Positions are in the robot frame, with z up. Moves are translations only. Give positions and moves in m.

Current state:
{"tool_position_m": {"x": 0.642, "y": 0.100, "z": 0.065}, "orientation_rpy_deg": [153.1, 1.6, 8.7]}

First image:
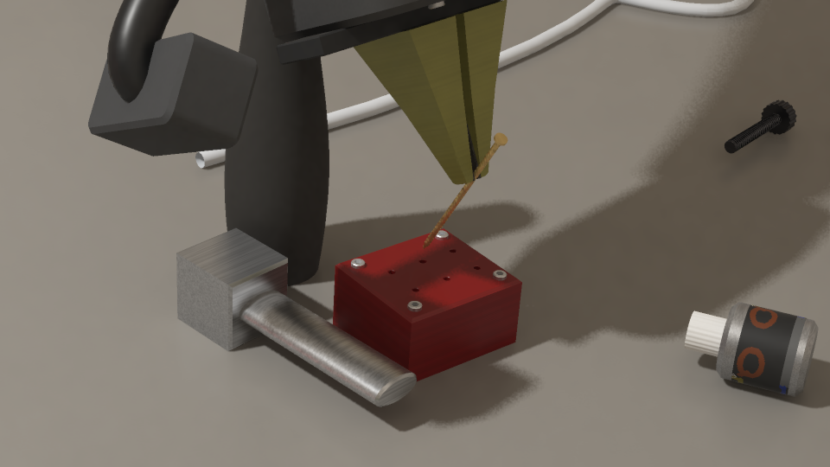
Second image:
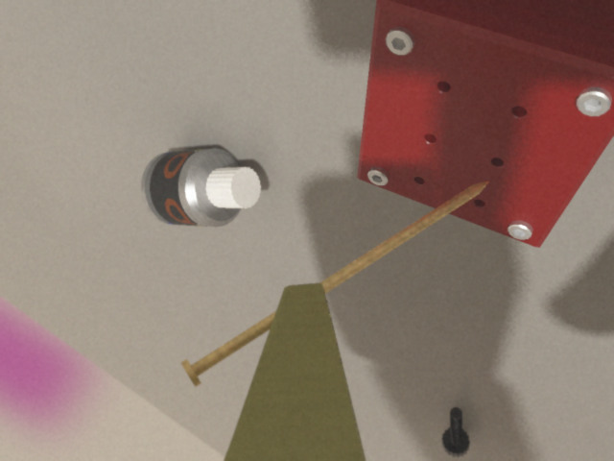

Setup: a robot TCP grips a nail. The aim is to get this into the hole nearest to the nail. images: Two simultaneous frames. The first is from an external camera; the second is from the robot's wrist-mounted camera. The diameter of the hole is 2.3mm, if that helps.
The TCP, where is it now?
{"x": 0.642, "y": 0.100, "z": 0.065}
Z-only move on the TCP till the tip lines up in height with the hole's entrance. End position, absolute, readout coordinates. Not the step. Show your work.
Now at {"x": 0.642, "y": 0.100, "z": 0.065}
Move by {"x": 0.000, "y": 0.000, "z": -0.005}
x: 0.642 + 0.000 = 0.642
y: 0.100 + 0.000 = 0.100
z: 0.065 - 0.005 = 0.060
Answer: {"x": 0.642, "y": 0.100, "z": 0.060}
